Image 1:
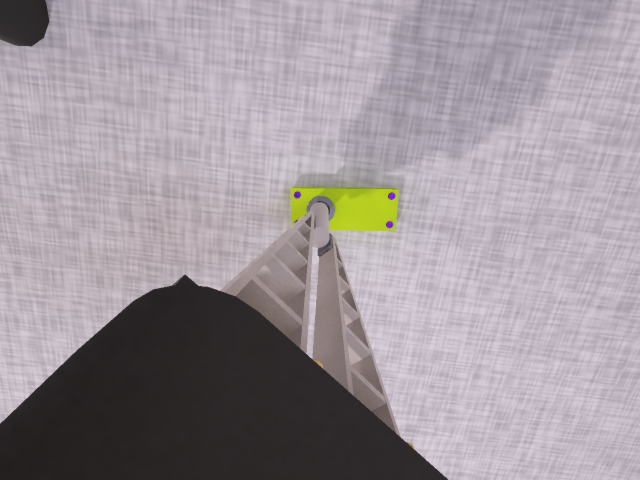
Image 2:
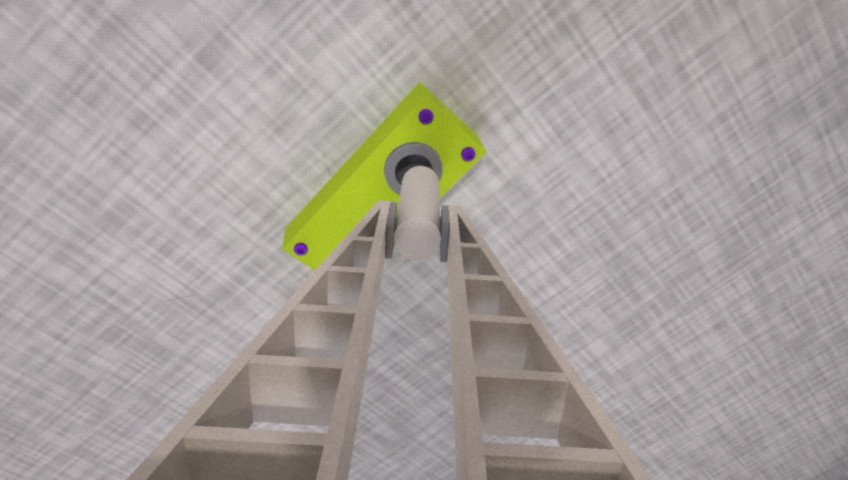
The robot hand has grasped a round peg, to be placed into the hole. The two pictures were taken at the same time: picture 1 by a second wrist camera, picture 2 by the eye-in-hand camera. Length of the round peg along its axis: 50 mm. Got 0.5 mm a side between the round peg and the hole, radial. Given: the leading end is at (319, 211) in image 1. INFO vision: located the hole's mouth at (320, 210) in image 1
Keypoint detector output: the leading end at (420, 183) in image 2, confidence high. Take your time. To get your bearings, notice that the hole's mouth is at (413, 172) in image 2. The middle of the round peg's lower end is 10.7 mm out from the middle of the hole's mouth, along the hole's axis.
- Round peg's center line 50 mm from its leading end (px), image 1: (317, 237)
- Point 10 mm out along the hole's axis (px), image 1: (320, 212)
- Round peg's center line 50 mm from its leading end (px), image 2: (417, 239)
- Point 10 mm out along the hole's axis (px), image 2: (416, 183)
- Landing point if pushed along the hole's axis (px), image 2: (417, 171)
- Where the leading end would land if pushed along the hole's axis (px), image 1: (319, 209)
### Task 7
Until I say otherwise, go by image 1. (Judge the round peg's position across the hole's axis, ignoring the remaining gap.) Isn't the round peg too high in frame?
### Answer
Yes
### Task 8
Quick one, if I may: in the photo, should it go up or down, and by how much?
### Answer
Down, 1.0 mm
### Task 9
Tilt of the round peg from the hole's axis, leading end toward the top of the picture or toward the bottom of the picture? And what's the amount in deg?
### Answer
Up, 10.9°
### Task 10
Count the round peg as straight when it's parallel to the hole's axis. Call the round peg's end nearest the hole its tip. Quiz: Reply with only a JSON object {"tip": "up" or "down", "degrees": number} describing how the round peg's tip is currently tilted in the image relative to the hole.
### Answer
{"tip": "up", "degrees": 10.9}
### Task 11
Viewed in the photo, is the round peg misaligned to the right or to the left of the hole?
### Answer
Left
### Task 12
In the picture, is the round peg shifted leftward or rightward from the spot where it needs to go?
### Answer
It's shifted leftward.
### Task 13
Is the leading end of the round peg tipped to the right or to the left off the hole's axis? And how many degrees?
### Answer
Left, 0.3°
